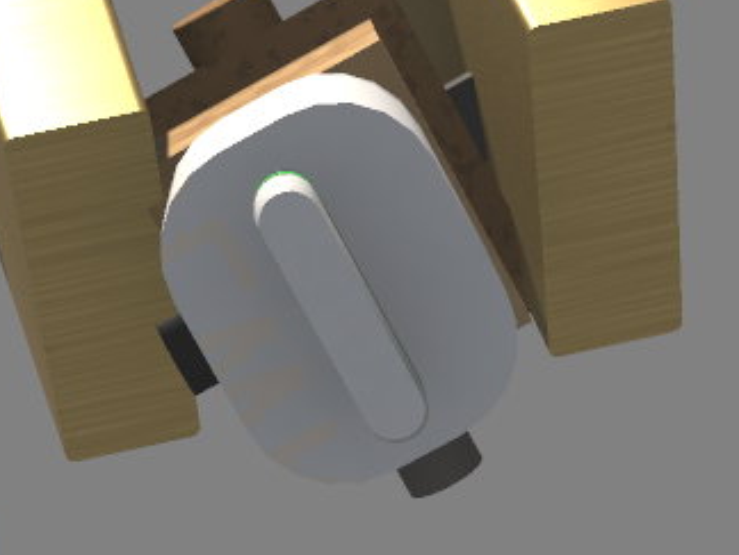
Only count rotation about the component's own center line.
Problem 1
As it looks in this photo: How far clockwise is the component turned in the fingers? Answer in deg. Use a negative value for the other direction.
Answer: -18

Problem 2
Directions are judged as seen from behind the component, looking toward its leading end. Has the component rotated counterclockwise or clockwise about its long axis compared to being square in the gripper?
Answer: Clockwise

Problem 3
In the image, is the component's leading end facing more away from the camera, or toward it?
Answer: Toward

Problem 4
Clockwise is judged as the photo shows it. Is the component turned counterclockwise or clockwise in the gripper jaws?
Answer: Counterclockwise
